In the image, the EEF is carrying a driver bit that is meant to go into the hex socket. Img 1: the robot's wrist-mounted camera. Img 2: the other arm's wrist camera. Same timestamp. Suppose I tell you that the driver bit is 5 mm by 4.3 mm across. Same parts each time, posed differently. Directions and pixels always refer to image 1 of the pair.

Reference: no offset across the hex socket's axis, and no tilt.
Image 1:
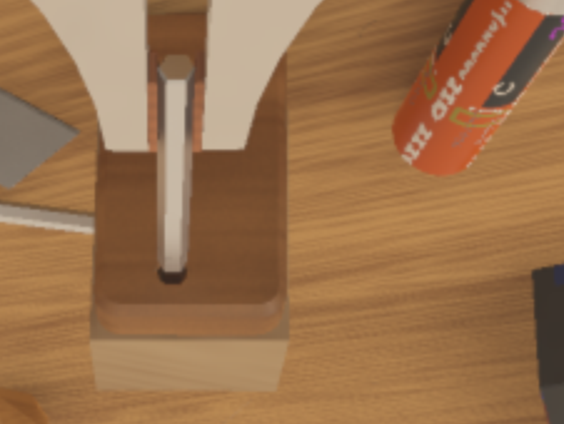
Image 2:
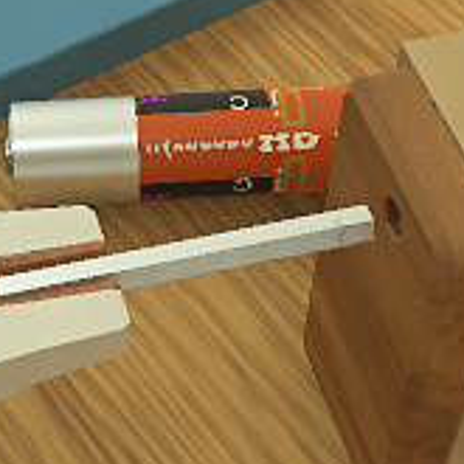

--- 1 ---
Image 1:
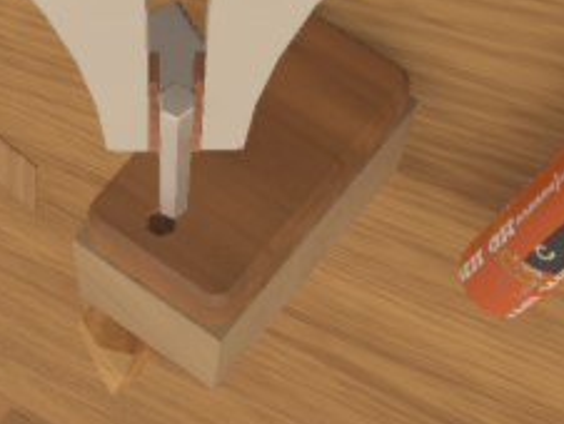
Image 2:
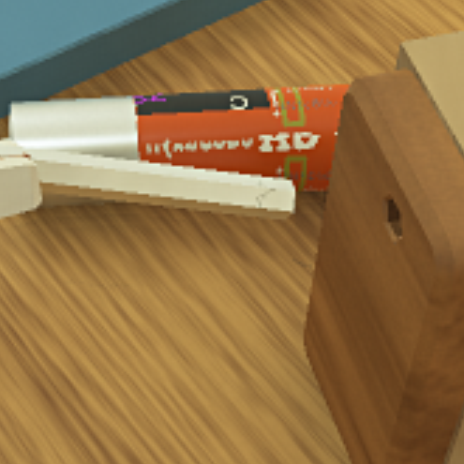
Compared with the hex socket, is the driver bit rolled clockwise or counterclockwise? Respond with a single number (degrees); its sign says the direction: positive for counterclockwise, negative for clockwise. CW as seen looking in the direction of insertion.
14
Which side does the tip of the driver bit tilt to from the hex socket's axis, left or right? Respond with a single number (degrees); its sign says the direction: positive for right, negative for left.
0
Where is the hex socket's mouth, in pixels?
(161, 221)

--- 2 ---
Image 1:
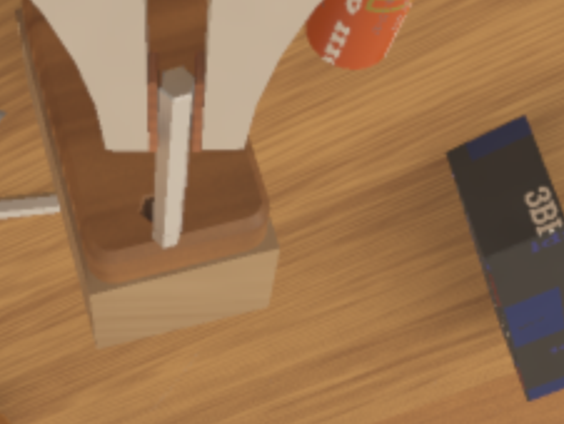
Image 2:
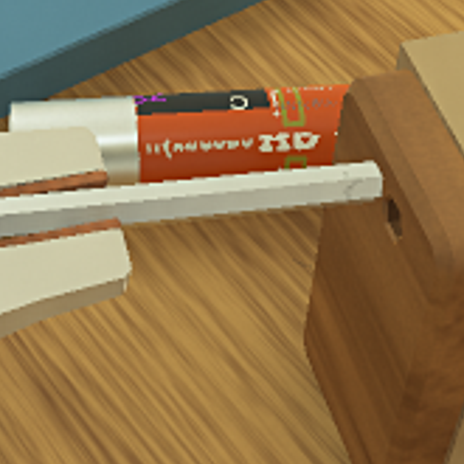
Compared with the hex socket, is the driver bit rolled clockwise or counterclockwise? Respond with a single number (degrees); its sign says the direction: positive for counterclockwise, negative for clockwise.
2
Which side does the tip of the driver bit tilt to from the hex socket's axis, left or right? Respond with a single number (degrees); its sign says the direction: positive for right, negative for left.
-1
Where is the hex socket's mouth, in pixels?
(155, 207)
